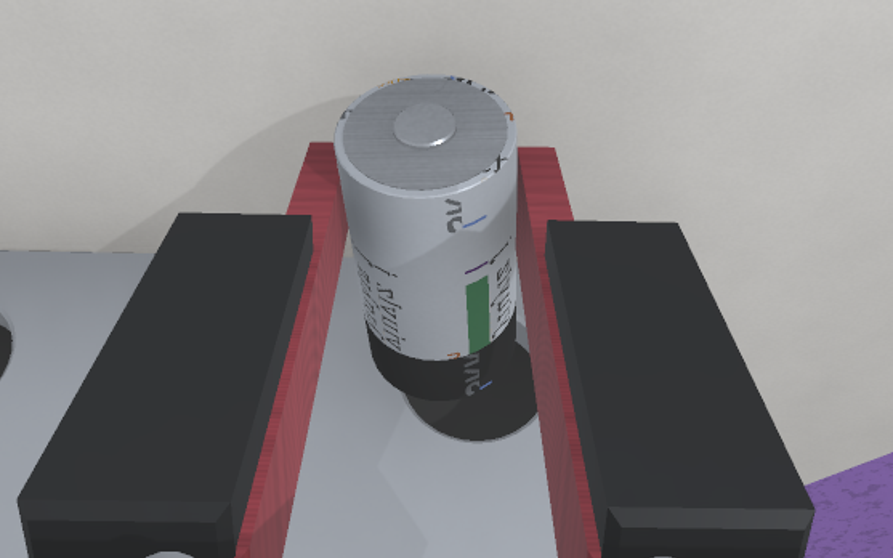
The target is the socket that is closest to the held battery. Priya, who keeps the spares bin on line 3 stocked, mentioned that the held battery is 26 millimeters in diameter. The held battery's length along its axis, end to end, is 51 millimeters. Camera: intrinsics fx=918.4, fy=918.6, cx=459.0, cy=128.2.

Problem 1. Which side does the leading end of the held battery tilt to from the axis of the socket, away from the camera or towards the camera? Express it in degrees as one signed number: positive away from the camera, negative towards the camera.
-3
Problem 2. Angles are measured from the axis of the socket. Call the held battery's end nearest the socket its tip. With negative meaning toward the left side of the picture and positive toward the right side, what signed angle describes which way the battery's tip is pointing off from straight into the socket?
+4°
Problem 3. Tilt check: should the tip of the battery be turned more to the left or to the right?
left
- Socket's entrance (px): (475, 368)
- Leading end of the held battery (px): (443, 337)
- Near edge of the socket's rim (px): (472, 438)
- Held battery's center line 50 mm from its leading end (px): (425, 129)
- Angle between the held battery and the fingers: 71°
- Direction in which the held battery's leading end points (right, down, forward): [0.04, 0.74, 0.67]
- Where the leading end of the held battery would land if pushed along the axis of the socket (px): (441, 366)
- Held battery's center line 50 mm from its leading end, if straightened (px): (450, 143)
